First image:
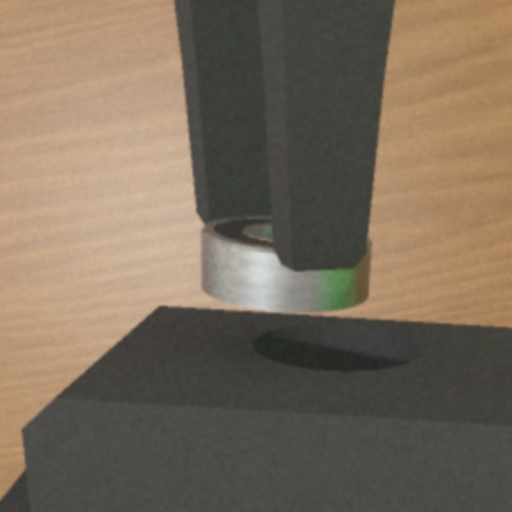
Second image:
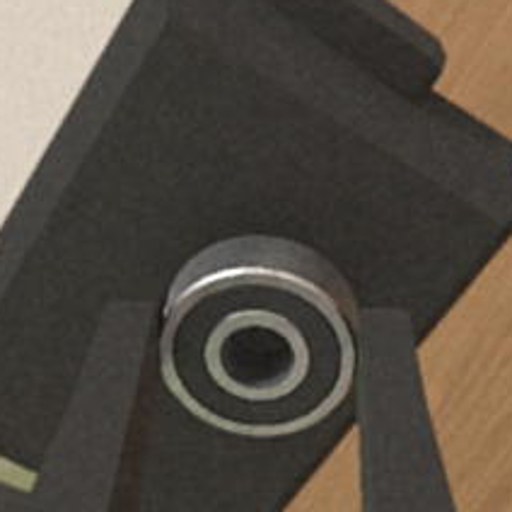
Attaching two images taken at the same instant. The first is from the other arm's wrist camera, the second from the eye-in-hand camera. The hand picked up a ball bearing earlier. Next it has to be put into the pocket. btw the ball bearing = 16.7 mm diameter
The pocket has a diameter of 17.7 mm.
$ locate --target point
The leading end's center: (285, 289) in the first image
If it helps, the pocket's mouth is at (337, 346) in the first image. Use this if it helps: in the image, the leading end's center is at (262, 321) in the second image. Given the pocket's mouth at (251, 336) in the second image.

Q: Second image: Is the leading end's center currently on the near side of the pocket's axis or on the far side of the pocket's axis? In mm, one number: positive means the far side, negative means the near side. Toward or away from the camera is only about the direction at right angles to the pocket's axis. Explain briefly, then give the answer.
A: The second image: leading end at (262, 321), pocket at (251, 336)
The first image: leading end at (285, 289), pocket at (337, 346)
Let g be the gap along the axis, d the offset away from the second image's camera, and s the offset to the right in the second image
s ≈ 0.9 mm
In the second image it looks -1.3 mm out along the axis: 0.54 g + 0.84 d - 0.01 s = -1.3
In the first image it looks 5.5 mm out along the axis: 0.96 g + 0.11 d + 0.25 s = 5.5
Solving: g = 6.1 mm, d = -5.5 mm
Answer: -5.5

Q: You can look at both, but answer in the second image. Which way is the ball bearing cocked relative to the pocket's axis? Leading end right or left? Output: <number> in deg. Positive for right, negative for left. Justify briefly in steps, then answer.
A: Leading end at (262, 321)
10 mm back along its center line: (252, 388)
If it were straight, that would be at (258, 387)
The difference has a component of 5.4 px left
At about 12.46 px/mm, that's 5.4 / 12.46 = 0.4 mm
Its rear end leans asin(0.4 / 10) = 2° that way, so its leading end points right
Answer: 2

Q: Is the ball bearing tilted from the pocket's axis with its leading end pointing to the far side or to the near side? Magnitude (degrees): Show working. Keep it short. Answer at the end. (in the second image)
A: If it were straight, the ball bearing would be seen about 32° from end-on
It's seen about 33° from end-on
Its rear end leans 33 - 32 = 1° to the far side, so its leading end points to the near side
Answer: 1 degree to the near side
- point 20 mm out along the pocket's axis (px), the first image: (343, 145)
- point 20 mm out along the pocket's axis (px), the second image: (241, 470)
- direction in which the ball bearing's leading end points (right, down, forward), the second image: [0.03, -0.57, 0.82]
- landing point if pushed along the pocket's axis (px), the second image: (264, 285)
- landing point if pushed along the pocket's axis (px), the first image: (285, 347)
